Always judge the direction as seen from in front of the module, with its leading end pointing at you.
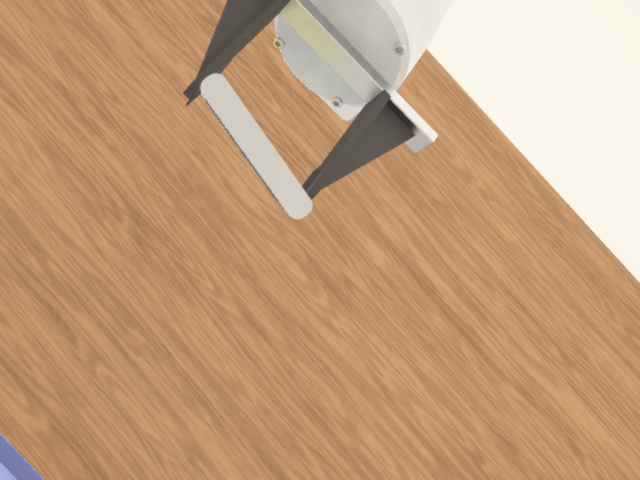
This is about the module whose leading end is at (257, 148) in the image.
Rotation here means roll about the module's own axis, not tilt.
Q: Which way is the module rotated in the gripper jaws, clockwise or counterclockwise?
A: clockwise
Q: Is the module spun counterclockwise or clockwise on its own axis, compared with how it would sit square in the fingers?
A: clockwise
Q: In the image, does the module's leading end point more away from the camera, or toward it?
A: toward
